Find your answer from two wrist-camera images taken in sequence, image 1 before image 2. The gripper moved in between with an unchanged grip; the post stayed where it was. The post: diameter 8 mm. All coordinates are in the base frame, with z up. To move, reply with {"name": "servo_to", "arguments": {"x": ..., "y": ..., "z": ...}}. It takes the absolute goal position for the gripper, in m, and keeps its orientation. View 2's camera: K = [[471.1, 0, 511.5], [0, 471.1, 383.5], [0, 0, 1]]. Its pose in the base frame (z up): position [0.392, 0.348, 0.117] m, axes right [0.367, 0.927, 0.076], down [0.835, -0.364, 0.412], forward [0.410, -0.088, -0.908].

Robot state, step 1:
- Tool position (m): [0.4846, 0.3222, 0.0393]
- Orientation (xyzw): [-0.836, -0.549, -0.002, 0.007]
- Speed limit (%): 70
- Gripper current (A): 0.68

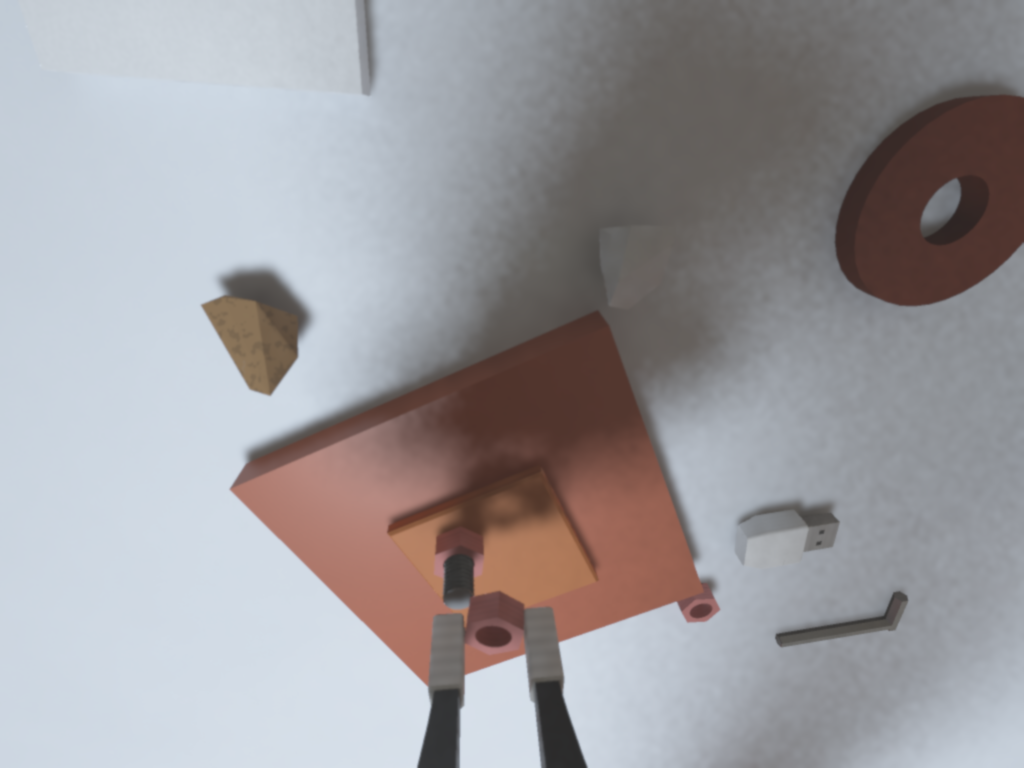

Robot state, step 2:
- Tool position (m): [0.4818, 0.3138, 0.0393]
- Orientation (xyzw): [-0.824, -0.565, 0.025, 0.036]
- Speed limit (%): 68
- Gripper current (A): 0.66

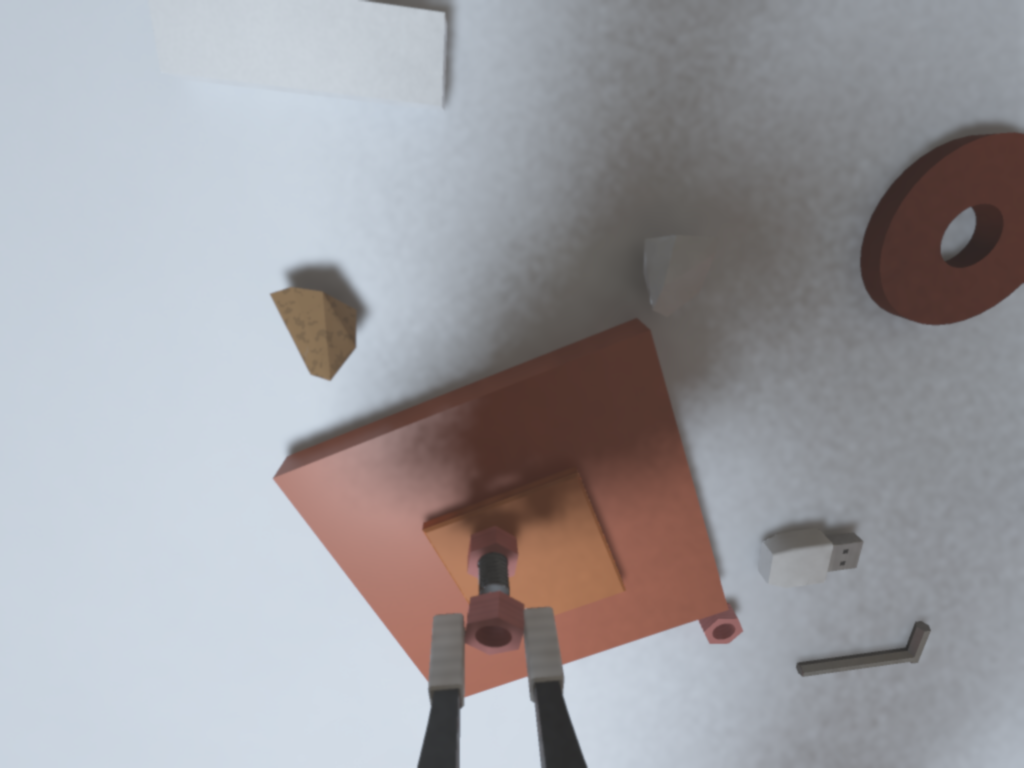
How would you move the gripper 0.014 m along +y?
{"name": "servo_to", "arguments": {"x": 0.4818, "y": 0.3278, "z": 0.0393}}

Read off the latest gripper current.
0.66 A

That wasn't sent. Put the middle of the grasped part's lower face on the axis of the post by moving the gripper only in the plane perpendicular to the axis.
{"name": "servo_to", "arguments": {"x": 0.4826, "y": 0.3134, "z": 0.0393}}

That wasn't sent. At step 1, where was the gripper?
[0.4846, 0.3222, 0.0393]
